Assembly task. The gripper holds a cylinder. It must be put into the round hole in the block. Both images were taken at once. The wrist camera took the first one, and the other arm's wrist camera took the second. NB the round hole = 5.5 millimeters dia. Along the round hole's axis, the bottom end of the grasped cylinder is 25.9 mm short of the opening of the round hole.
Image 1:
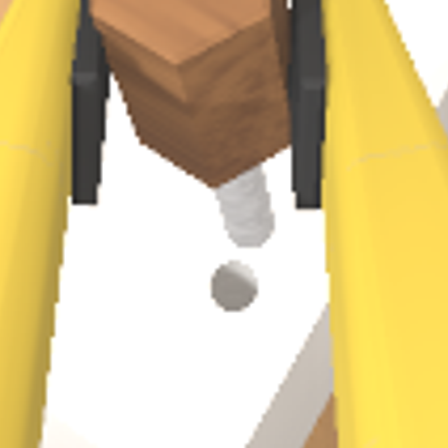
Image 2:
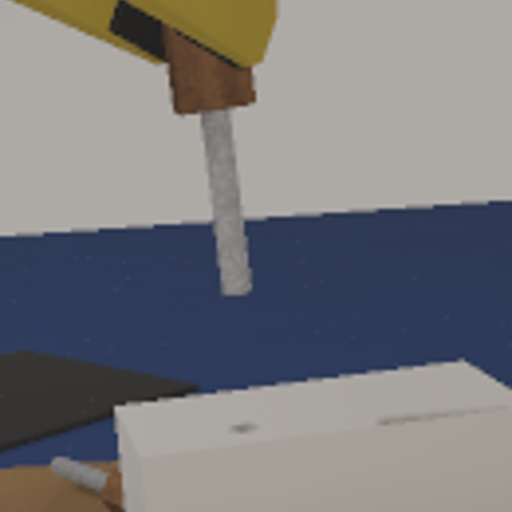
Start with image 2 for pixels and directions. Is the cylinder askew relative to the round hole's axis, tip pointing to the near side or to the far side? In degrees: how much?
2 degrees to the near side

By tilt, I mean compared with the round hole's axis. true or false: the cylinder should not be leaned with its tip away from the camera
false

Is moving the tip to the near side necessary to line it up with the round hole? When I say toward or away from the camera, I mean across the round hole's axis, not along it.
No

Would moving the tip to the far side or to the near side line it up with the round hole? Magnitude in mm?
3.0 mm to the far side

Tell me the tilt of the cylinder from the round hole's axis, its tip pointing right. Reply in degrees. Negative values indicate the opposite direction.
+3

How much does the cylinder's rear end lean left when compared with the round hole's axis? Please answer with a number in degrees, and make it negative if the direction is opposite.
+3
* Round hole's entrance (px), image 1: (234, 286)
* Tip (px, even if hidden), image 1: (250, 224)
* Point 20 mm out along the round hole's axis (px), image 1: (227, 225)
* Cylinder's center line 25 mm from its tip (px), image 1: (226, 132)
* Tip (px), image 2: (237, 293)
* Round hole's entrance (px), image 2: (245, 428)
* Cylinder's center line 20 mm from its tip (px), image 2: (223, 180)
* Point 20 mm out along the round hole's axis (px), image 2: (237, 322)
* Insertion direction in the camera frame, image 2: [0.10, 0.95, 0.31]
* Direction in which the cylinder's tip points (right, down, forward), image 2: [0.15, 0.95, 0.27]
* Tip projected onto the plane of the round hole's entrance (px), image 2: (247, 432)
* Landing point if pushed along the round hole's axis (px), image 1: (255, 303)
